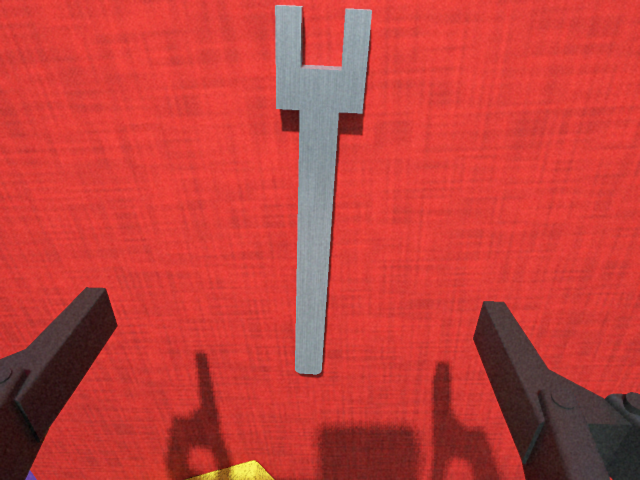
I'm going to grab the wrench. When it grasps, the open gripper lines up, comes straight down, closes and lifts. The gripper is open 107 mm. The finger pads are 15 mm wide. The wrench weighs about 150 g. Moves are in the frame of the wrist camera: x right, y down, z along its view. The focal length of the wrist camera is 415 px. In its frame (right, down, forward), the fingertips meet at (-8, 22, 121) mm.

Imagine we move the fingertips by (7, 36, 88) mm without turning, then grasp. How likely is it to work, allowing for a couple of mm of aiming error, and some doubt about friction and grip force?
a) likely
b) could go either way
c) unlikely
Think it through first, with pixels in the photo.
Open fingertips: (212, 351) and (424, 359)
Their height above the table: 3 mm
Way in: clear.
The fingers overlap it by 5 mm from their tips.
Width at the pads: 12 mm
Once gripped, the pads press on it head-on.
Weight: about 150 g
Center of mass: (315, 215), 80 mm horizontally from the middle of where it's gripped
The pads can hold that.
Answer: a
